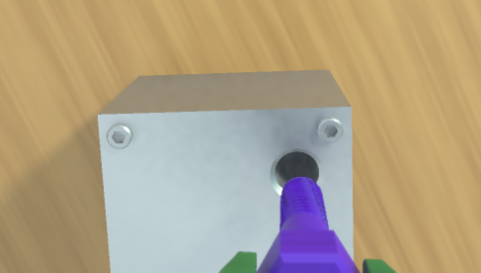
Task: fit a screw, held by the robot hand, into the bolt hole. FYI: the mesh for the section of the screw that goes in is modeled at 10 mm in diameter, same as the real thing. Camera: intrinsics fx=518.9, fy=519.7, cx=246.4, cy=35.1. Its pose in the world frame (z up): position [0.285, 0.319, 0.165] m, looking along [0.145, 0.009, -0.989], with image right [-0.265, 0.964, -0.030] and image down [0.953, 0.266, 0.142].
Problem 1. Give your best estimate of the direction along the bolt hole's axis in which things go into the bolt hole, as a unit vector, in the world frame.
[0.00, 0.00, -1.00]
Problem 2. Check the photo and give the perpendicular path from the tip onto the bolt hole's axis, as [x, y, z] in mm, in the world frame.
[-0.3, -0.3, 0.0]
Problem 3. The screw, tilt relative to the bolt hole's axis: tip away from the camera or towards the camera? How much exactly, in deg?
3° away
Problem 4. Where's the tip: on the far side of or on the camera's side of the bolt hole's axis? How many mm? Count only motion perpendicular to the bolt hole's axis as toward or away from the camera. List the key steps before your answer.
Tip at [301, 196], bolt hole at [297, 174]
Gap along the axis ≈ 11.5 mm
Pushed straight in, it lands at [298, 176]
Its miss has a component of 1.4 px away from the camera
Scale that way ≈ 3.75 px/mm
Offset = 1.4 / 3.75 = 0.4 mm
=> 0.4 mm to the far side
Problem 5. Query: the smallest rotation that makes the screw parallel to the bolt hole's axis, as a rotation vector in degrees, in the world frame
[-3, 2, 0]
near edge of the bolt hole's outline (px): [293, 153]
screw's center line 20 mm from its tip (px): [304, 238]
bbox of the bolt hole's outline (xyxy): [275, 153, 319, 195]
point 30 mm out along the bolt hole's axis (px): [307, 237]
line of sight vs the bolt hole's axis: 23°
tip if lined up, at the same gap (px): [300, 195]
